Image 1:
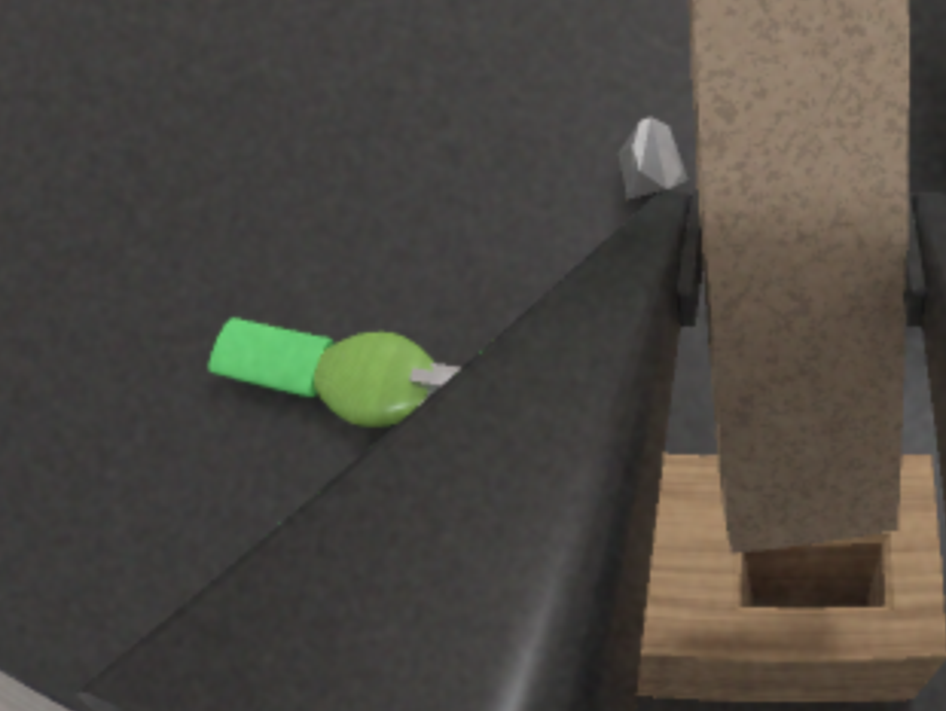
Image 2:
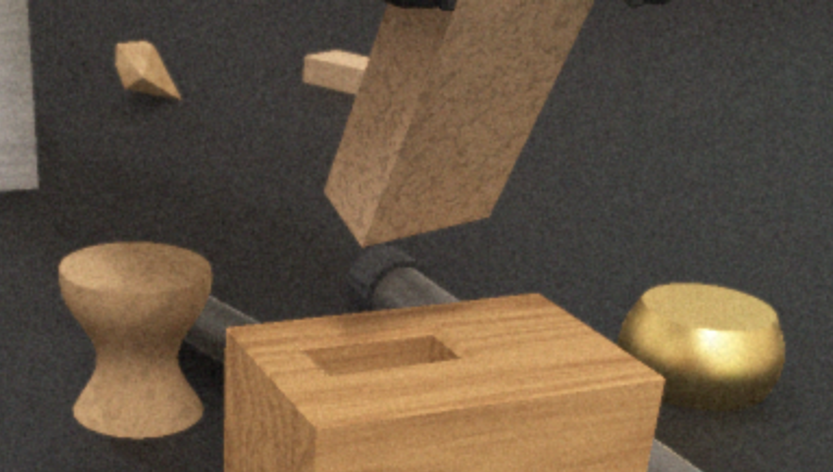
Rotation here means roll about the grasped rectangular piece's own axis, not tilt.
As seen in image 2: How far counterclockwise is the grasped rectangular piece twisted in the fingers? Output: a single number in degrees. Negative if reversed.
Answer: 10.2
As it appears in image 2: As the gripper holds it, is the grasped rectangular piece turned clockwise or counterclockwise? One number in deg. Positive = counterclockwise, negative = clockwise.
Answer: 10.2
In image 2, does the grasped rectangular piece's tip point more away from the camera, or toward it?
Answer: Away
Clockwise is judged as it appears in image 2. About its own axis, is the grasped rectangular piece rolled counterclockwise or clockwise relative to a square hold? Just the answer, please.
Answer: Counterclockwise
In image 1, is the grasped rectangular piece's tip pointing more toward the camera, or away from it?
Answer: Away
